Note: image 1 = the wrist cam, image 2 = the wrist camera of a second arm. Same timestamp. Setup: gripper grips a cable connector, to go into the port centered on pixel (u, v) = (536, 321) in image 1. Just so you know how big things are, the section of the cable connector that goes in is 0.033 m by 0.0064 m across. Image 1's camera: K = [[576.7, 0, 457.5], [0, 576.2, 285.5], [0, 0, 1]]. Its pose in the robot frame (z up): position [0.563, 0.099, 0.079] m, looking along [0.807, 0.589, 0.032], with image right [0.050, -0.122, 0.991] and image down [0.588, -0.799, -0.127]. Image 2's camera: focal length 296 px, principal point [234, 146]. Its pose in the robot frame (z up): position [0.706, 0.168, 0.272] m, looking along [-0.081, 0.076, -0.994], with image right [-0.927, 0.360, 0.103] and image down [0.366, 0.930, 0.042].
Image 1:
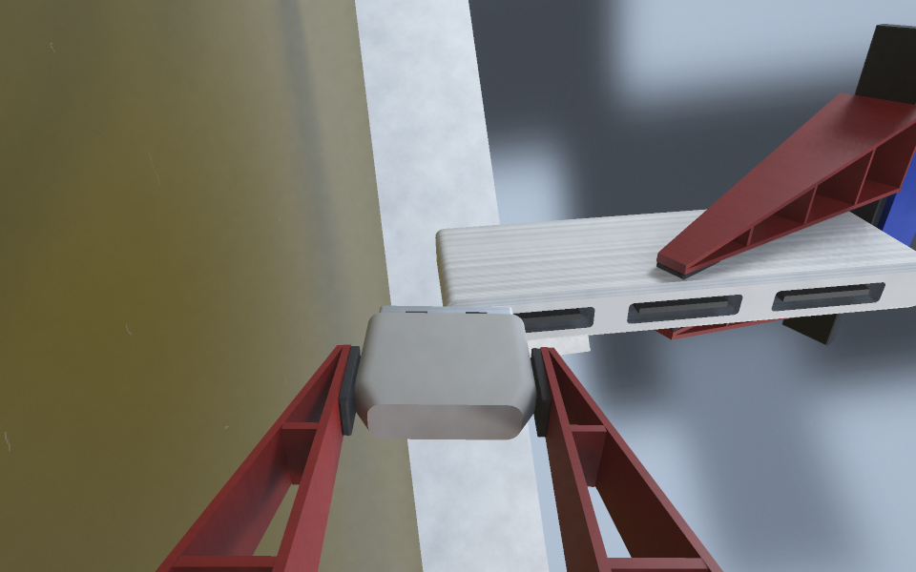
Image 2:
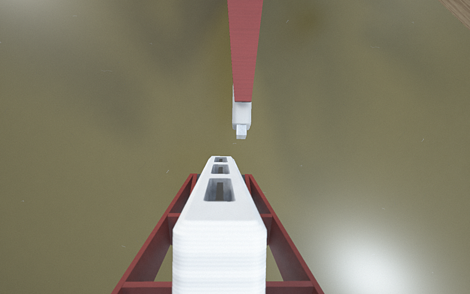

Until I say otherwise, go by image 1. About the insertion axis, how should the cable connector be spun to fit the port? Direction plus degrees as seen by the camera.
CCW 3°

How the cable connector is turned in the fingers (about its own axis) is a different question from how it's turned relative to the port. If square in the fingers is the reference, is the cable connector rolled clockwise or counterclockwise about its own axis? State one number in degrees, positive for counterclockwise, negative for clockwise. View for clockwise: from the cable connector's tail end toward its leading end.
0

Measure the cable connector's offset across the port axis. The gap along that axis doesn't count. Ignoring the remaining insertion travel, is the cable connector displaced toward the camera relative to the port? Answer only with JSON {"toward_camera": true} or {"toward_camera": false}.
{"toward_camera": true}

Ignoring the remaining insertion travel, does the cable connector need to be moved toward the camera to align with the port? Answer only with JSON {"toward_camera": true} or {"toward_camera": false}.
{"toward_camera": false}

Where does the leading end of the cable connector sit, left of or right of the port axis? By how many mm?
left, 22.6 mm

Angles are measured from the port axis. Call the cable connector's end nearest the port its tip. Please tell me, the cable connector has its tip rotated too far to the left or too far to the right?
Too far to the right.

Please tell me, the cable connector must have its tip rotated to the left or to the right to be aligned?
To the left.
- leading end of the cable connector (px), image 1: [446, 316]
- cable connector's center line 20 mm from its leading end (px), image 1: [445, 367]
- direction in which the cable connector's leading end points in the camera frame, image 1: [-0.01, -0.52, 0.86]
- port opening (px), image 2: [220, 159]
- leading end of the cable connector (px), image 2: [241, 137]
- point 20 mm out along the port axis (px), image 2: [221, 123]
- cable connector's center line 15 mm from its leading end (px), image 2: [241, 114]
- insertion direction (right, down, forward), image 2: [-0.02, 1.00, 0.05]
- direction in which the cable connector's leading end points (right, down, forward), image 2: [-0.02, 1.00, -0.04]
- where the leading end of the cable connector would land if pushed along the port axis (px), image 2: [240, 156]
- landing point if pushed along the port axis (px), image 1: [442, 290]

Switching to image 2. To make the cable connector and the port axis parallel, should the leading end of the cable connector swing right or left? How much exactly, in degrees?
0°
